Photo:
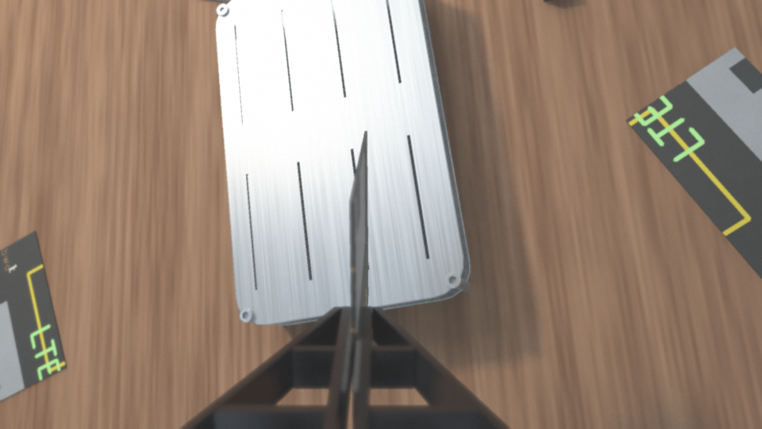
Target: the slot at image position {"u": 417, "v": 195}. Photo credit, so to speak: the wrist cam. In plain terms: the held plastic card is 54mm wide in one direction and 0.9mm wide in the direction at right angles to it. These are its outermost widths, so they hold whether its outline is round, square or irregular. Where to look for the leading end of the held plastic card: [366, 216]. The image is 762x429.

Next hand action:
Tilt the held plastic card's top 15° left and 27° toward the top of the picture, pivoting on its leading end. Twist it 12° counterclockwise, as seen from its top. Move the held plastic card 3.5 mm right and 20.0 mm toward the top of the picture. Then slide it straight in.
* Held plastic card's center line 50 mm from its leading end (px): [361, 275]
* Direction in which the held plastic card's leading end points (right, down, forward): [0.00, -0.27, 0.96]
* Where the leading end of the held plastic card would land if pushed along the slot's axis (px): [410, 242]
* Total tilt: 32°
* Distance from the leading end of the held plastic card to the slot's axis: 20.3 mm
